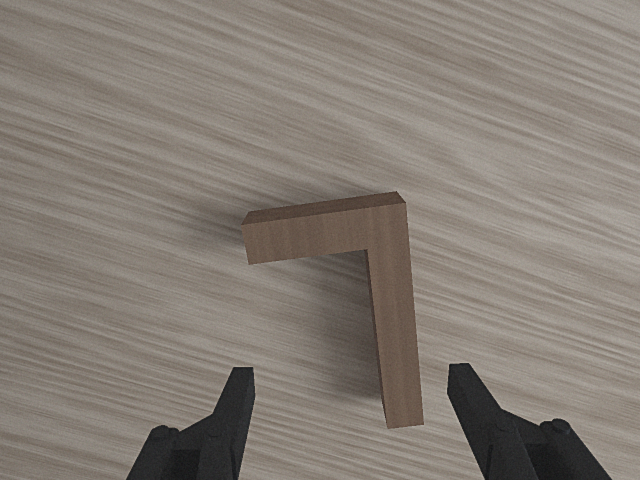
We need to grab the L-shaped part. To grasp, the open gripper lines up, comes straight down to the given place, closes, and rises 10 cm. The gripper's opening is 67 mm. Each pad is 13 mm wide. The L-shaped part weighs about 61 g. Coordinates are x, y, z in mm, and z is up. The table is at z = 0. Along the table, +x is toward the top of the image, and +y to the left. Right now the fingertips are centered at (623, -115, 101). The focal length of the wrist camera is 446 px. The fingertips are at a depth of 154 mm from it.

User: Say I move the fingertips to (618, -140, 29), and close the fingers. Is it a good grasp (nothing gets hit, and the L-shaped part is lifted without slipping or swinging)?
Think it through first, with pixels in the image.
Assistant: Open fingertips: (323, 304) and (456, 301)
Their height above the table: 29 mm
Way in: clear.
Between the pads: nothing. They close 3 mm short of it.
Answer: No.

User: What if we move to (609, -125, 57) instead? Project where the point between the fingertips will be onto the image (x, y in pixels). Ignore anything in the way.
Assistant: (366, 347)

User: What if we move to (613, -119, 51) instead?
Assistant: (353, 333)
